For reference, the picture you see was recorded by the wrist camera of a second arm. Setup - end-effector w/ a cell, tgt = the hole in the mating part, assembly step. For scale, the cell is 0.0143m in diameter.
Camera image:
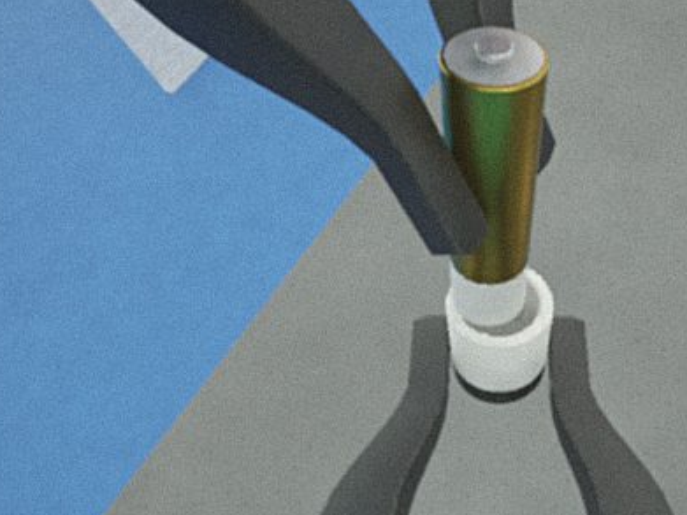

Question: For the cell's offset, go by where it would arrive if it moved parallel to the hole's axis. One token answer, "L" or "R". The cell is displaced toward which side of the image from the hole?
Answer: L
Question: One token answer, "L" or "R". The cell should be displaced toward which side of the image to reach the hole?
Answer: R
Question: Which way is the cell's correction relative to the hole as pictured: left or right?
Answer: Right
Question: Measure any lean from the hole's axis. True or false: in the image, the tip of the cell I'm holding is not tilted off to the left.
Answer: False
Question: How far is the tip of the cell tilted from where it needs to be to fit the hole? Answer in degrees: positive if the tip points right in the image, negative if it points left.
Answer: -2°
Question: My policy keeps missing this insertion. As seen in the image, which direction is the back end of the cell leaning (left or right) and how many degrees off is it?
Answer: Right, 2 degrees
